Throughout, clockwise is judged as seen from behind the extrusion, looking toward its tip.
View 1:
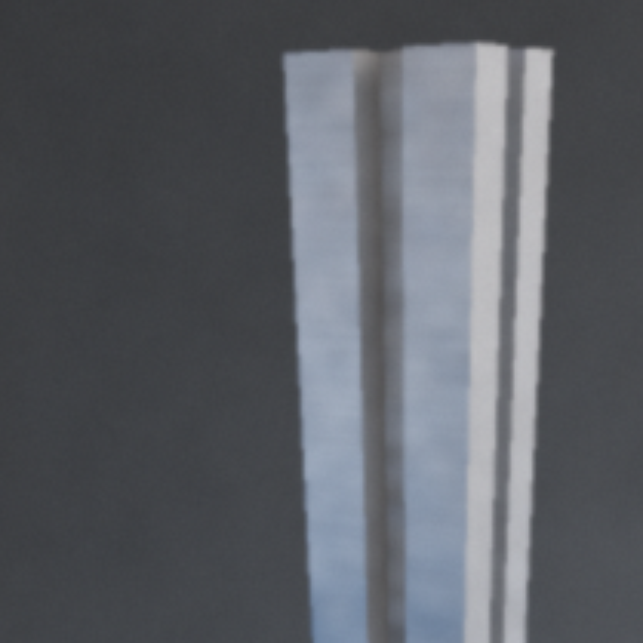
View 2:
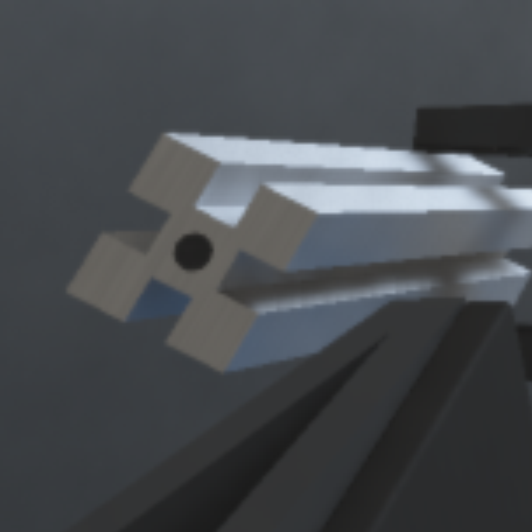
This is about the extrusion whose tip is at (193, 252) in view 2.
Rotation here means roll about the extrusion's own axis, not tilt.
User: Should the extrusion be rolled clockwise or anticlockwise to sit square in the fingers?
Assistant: clockwise
